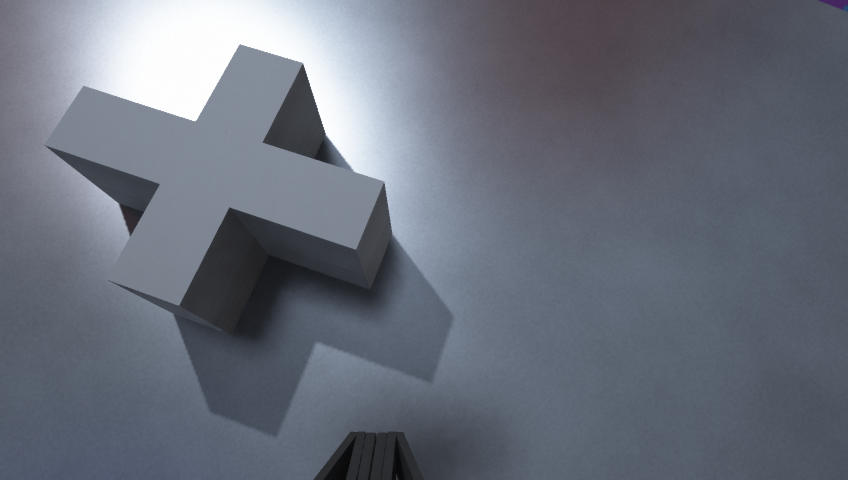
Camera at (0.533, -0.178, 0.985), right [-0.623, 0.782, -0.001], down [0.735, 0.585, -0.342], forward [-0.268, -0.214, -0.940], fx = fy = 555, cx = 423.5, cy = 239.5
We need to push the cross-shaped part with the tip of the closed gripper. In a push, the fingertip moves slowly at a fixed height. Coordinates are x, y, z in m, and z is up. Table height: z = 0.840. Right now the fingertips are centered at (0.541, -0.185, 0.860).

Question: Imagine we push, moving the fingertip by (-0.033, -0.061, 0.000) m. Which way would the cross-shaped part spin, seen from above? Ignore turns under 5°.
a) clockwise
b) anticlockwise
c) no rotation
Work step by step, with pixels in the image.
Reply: The push goes from (377, 450) to (276, 179).
In the image, it goes mostly up.
The center of mass is at (235, 193). Projected to the push's height, it's at (231, 188).
The push's line passes right of the center of mass.
Pushing up, right of the center of mass, turns it counterclockwise.
Answer: b
